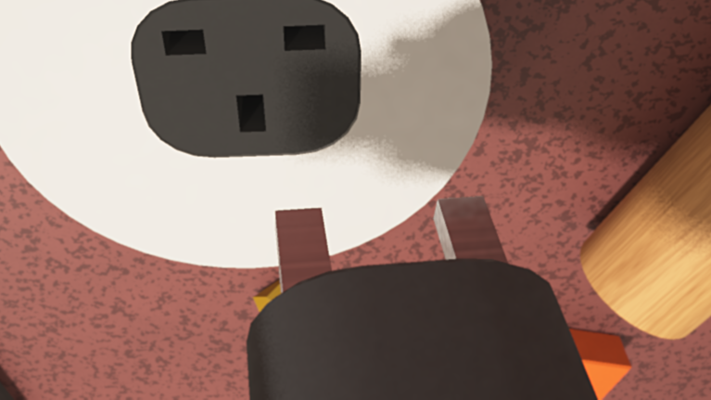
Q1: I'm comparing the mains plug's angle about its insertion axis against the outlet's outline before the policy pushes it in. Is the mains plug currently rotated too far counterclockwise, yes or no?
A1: No.

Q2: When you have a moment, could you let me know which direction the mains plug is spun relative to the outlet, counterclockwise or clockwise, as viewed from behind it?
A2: Clockwise

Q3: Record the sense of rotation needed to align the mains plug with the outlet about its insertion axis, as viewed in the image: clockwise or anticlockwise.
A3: anticlockwise

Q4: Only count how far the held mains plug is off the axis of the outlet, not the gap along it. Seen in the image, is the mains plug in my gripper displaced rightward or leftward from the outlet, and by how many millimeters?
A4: Rightward, 19.7 mm

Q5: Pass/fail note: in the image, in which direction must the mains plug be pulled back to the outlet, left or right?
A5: Left

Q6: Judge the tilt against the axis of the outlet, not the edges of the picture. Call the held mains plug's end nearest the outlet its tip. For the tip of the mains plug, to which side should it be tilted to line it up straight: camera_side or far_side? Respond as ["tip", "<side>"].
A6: ["tip", "far_side"]

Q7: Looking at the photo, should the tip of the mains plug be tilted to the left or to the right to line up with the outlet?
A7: To the right.
